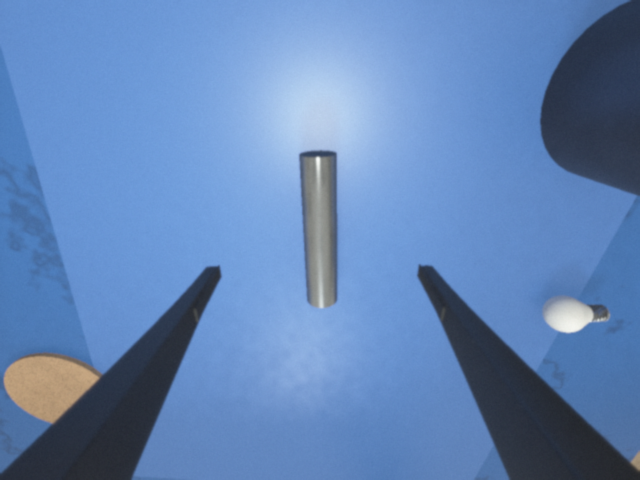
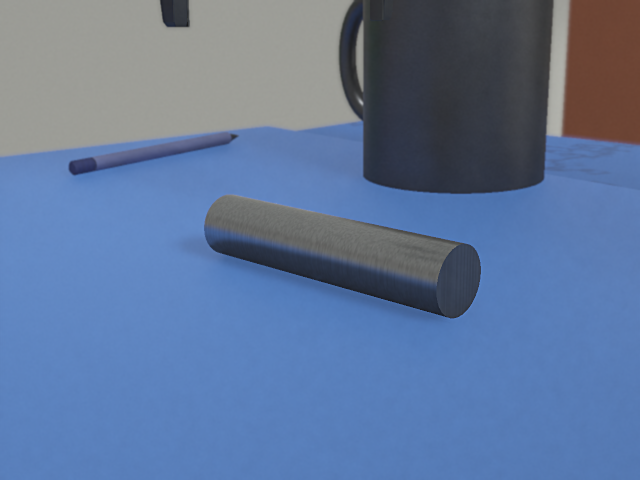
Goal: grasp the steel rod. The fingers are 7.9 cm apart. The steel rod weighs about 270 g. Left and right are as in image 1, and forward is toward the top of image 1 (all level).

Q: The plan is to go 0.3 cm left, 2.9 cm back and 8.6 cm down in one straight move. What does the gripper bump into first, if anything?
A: The table
